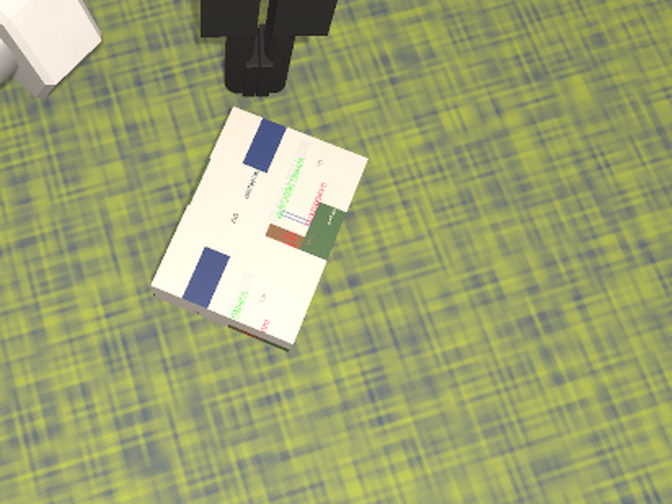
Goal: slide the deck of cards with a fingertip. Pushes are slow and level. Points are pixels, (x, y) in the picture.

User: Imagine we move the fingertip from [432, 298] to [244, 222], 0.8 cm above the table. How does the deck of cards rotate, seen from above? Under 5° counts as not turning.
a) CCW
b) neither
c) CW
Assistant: b
